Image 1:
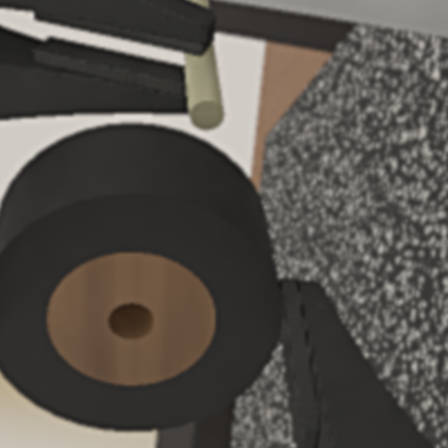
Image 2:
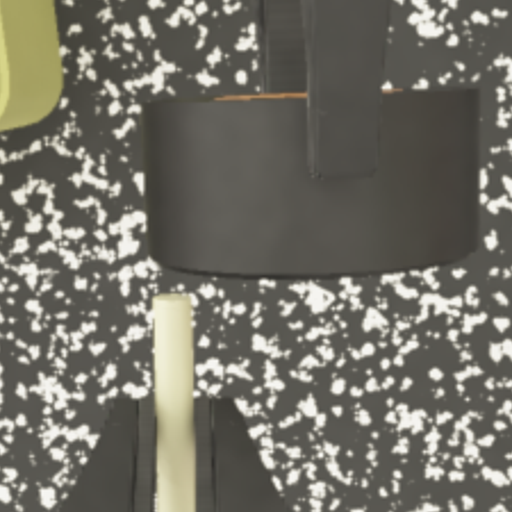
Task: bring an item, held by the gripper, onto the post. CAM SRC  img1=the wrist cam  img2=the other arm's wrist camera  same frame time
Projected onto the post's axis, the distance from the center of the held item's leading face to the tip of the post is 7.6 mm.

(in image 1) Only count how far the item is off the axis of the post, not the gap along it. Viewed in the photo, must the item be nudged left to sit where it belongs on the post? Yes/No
No
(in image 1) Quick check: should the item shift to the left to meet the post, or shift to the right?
It should shift to the right.
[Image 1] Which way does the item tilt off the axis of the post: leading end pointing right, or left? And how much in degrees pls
Right, 0.3 degrees
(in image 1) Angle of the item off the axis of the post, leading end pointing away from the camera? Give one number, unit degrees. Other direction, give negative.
1.6
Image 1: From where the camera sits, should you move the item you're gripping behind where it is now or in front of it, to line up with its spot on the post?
In front
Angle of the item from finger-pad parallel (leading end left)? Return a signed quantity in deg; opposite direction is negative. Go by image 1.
1.4
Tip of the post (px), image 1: [207, 115]
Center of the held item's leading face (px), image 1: [131, 239]
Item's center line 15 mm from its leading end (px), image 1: [131, 299]
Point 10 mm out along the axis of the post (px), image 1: [211, 150]
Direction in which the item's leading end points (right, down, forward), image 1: [0.00, -0.51, 0.86]
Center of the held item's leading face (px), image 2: [311, 252]
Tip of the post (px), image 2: [172, 297]
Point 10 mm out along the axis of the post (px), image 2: [171, 226]
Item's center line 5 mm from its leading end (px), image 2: [310, 213]
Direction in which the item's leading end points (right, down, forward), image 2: [0.05, 0.98, 0.20]
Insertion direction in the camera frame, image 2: [0.02, 0.98, 0.19]
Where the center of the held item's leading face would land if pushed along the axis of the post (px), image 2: [310, 310]
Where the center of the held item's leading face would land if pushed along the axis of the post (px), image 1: [131, 210]
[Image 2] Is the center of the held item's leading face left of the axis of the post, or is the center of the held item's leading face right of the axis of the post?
Right
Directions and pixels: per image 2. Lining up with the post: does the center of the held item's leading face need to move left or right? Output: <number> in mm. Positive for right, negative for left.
-18.5
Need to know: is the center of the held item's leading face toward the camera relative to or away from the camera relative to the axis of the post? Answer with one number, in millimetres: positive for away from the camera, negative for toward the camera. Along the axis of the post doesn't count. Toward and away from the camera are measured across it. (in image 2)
-9.9
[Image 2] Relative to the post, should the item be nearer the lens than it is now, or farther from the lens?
Farther
